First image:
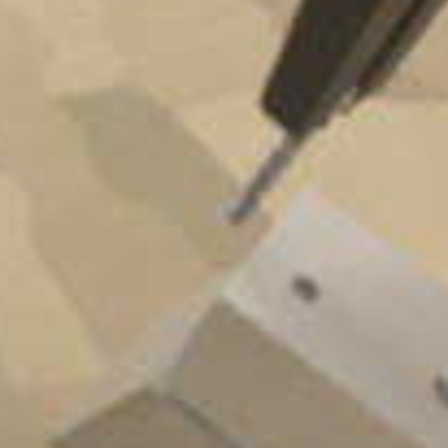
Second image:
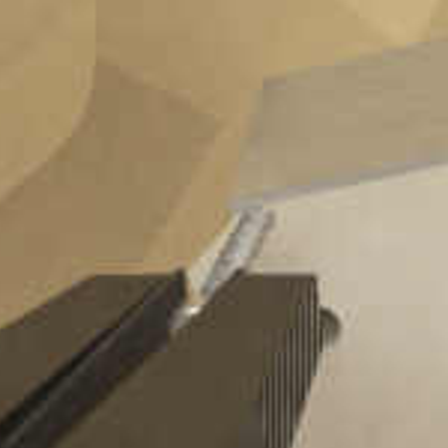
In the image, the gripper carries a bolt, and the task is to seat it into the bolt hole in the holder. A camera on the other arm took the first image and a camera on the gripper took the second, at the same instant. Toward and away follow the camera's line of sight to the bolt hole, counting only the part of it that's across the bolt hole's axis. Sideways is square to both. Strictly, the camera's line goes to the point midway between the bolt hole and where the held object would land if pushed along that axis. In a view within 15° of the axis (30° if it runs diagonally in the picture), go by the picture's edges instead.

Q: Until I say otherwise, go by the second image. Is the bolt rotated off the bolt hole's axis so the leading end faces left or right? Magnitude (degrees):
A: 4° left
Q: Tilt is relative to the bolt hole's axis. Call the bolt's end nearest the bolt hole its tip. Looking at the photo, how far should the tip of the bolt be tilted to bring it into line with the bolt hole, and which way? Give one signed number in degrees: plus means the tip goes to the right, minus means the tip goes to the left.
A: 4°
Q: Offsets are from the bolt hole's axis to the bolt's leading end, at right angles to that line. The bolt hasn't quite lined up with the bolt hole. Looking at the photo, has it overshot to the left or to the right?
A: It has overshot to the left.
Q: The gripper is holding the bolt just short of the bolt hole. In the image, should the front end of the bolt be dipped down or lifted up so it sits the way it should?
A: down
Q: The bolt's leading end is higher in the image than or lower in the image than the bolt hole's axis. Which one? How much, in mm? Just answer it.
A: 11.3 mm higher
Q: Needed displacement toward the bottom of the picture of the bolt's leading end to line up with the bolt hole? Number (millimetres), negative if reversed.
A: 11.3
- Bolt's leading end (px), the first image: (231, 218)
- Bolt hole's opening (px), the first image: (307, 287)
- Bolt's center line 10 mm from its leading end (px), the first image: (273, 164)
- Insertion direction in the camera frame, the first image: [-0.39, 0.74, 0.55]
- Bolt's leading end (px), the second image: (259, 216)
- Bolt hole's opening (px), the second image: (318, 328)
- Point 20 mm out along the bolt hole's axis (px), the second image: (258, 418)
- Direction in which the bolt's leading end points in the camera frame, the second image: [0.01, -0.38, 0.92]
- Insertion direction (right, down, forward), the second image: [0.08, -0.32, 0.94]
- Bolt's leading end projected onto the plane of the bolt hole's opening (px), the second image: (267, 207)
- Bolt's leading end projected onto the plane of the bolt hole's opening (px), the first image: (222, 232)
